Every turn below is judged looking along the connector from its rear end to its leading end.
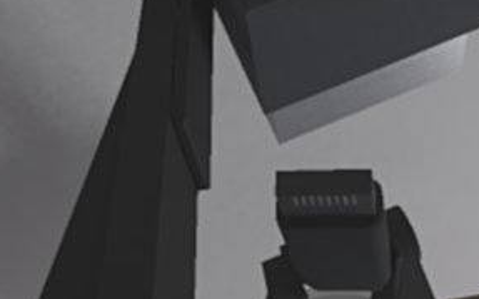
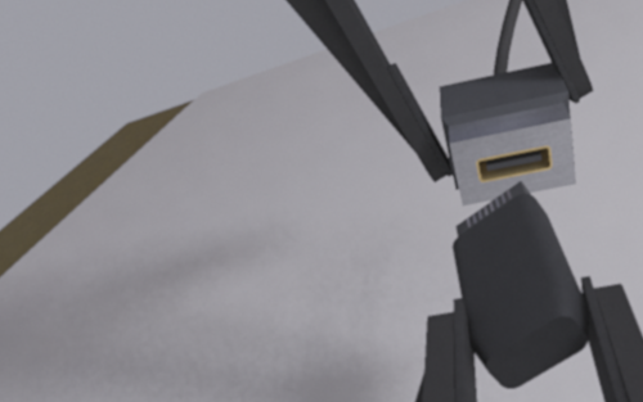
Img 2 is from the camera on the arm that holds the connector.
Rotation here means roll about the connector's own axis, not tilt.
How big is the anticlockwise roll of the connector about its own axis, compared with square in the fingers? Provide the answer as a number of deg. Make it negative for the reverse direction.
24.6
